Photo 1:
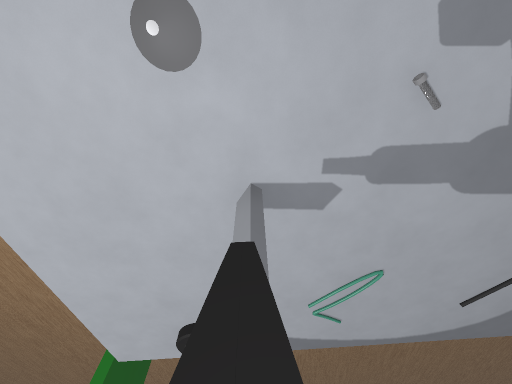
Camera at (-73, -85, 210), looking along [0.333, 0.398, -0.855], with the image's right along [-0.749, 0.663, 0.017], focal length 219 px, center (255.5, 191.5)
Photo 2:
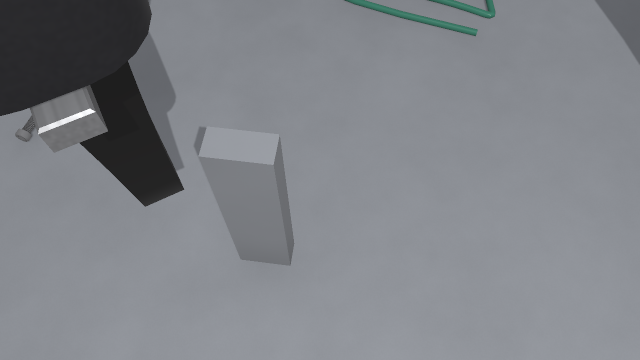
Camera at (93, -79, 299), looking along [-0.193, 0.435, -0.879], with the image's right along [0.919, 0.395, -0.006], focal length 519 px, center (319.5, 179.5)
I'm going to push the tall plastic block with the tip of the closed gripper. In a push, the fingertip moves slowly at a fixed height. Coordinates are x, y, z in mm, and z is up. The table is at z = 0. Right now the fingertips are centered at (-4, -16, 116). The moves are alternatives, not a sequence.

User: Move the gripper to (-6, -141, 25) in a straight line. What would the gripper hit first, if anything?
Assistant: Nothing

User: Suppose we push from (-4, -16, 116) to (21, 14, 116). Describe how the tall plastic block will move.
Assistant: It starts to tip over.

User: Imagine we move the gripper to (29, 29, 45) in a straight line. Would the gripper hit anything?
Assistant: Yes

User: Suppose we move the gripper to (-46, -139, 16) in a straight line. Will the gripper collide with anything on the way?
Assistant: Yes.

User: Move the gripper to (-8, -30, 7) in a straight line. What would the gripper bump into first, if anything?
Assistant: Nothing
